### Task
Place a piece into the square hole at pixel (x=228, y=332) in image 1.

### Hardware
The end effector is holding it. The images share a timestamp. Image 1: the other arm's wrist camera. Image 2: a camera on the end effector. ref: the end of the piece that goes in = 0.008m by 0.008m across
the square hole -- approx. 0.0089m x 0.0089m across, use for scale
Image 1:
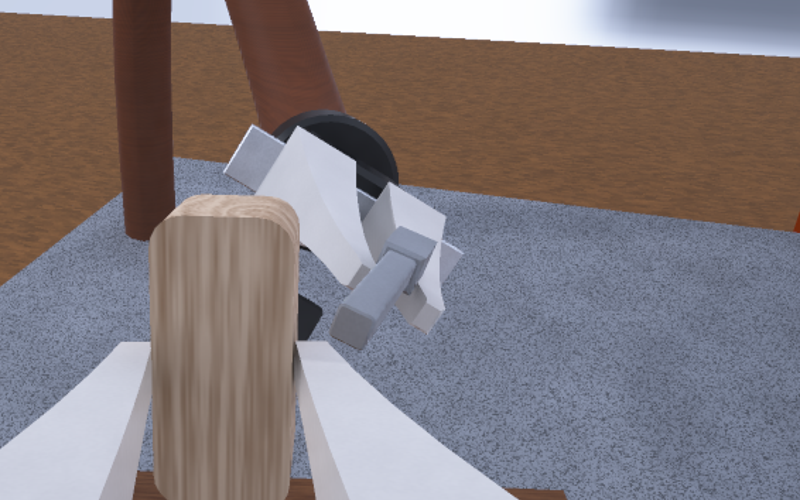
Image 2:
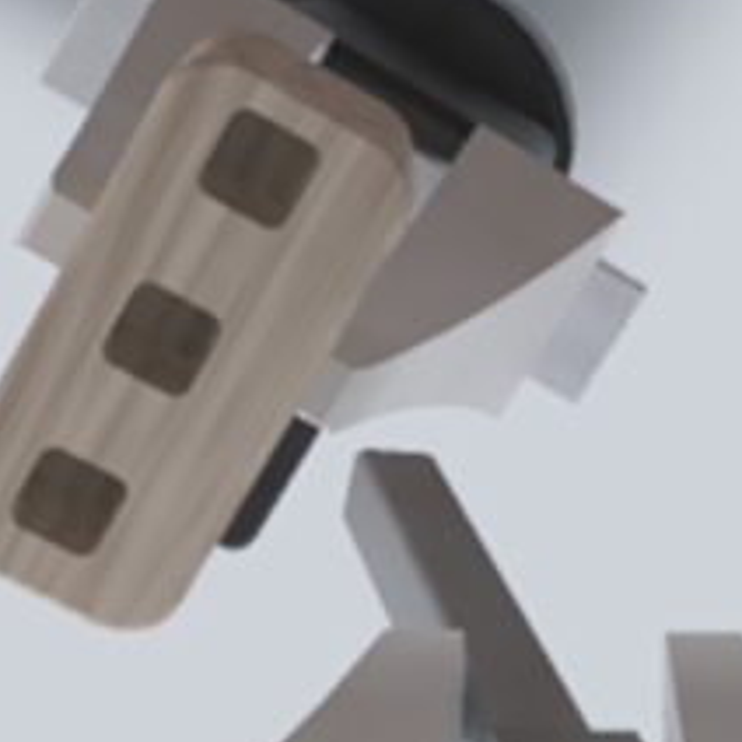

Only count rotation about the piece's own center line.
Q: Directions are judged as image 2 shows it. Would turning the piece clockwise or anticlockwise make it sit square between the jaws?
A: Anticlockwise

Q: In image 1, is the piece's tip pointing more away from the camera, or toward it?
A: Toward
